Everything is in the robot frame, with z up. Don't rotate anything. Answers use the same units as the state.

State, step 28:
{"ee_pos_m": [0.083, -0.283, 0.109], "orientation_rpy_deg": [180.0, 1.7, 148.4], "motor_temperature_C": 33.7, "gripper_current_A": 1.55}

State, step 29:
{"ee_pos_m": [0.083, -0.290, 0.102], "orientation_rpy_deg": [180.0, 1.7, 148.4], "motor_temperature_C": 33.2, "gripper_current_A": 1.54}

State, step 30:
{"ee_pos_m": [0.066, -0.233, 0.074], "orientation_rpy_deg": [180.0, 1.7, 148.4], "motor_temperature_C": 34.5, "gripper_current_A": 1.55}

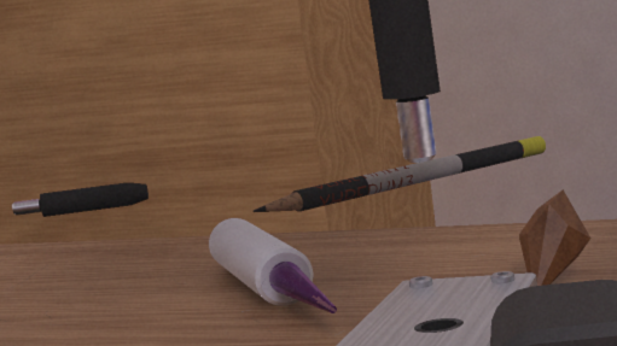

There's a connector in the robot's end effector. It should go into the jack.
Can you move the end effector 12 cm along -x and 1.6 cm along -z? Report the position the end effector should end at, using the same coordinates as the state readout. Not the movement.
[-0.054, -0.233, 0.058]
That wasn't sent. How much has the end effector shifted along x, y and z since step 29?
[-0.017, 0.057, -0.028]
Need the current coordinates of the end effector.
[0.066, -0.233, 0.074]
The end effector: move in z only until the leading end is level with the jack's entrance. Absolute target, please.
[0.066, -0.233, 0.046]
